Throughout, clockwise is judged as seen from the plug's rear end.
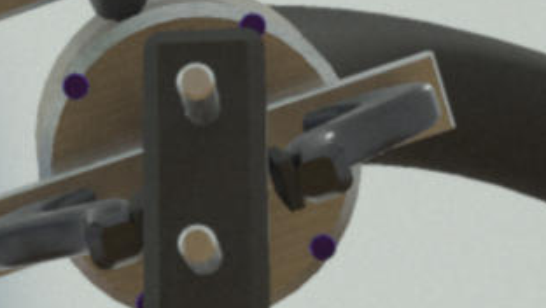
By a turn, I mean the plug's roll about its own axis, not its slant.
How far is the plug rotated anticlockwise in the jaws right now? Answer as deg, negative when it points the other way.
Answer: +17
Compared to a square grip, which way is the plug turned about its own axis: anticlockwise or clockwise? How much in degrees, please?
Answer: Anticlockwise, 17°
